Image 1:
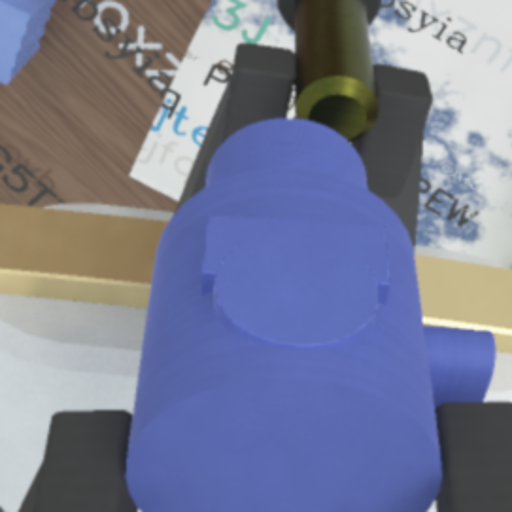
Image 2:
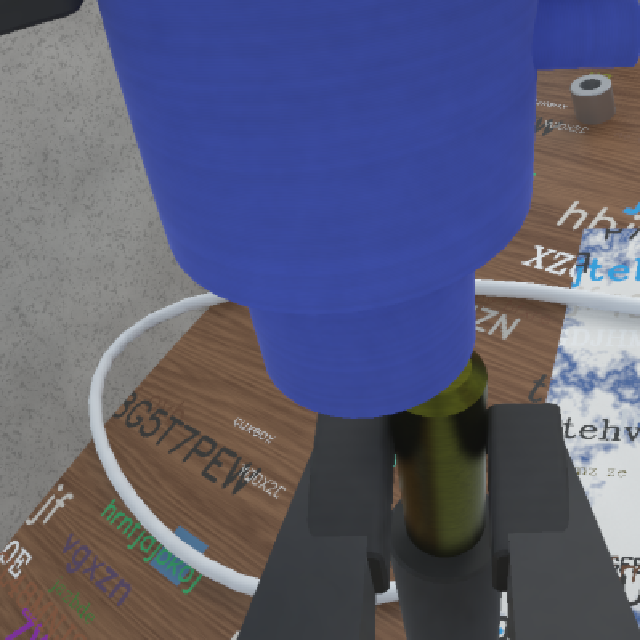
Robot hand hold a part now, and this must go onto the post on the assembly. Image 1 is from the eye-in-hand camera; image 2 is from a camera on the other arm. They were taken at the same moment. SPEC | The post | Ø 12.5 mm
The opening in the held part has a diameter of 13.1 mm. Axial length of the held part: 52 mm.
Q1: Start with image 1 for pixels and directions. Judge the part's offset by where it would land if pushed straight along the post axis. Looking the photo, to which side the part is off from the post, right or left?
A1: Left
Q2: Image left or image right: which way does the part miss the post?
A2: Image left
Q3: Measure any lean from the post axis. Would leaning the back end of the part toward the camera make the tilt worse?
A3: Yes
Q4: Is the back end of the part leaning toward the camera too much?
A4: Yes
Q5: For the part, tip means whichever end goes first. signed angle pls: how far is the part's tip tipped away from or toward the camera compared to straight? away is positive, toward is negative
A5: +1.7°
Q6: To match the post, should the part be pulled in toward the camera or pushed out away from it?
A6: Pulled in
